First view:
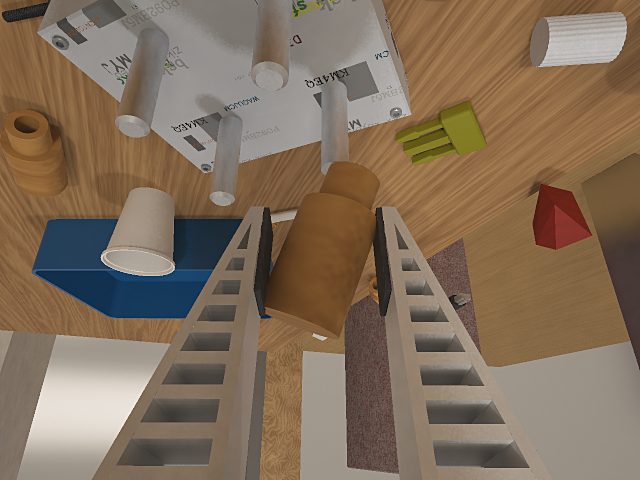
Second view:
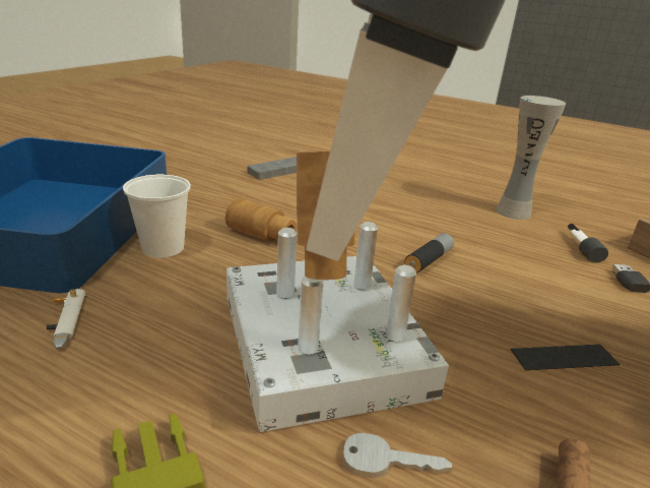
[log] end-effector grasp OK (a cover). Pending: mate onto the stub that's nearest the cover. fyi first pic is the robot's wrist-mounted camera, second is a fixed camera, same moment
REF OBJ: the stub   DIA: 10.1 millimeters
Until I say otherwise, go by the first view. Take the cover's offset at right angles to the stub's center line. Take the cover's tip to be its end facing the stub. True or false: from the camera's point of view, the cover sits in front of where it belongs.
True

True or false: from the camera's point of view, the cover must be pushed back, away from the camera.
True

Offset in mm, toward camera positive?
6 mm

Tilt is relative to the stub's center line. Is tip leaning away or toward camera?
toward

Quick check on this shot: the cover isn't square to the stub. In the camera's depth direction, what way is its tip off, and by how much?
Toward the camera, 5°

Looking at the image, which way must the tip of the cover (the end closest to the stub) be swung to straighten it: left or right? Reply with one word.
left

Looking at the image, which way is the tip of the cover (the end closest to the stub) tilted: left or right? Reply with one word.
right

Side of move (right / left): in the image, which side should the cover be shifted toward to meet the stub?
Left

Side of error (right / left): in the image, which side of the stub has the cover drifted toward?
Right
